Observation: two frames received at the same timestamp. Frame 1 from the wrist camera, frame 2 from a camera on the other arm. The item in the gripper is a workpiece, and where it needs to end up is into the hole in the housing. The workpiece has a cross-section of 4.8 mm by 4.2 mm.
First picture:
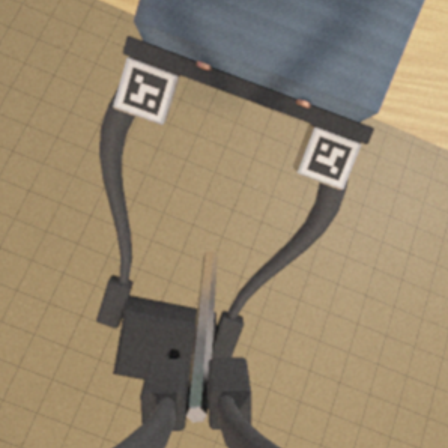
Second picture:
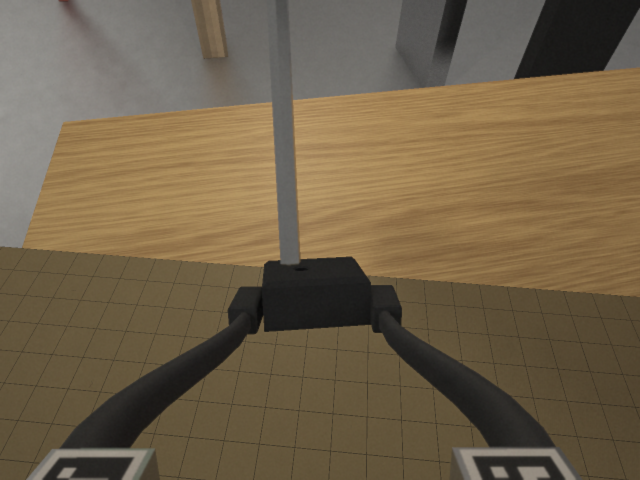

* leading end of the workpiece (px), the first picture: (210, 256)
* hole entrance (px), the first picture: (173, 355)
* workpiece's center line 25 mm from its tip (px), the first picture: (207, 293)
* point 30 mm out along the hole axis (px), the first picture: (166, 398)
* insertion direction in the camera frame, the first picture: [-0.02, -0.37, 0.93]
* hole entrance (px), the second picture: (301, 268)
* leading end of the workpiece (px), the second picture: (290, 263)
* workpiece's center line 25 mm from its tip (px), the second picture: (285, 150)
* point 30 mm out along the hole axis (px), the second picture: (298, 179)
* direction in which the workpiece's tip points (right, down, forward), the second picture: [0.04, 0.99, 0.11]
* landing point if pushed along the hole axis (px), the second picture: (293, 326)
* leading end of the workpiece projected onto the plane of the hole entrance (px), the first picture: (211, 242)
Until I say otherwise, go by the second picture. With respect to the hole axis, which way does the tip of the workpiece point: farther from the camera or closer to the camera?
closer
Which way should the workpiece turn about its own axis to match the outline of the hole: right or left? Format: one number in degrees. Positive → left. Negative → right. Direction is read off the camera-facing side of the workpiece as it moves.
+19
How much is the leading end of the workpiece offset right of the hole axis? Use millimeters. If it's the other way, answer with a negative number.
-2.8
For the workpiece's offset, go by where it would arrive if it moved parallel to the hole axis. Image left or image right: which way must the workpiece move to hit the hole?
Image right
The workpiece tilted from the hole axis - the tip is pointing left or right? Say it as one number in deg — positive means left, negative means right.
-1
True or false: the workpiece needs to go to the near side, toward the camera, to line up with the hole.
False
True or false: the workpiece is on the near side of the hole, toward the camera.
True
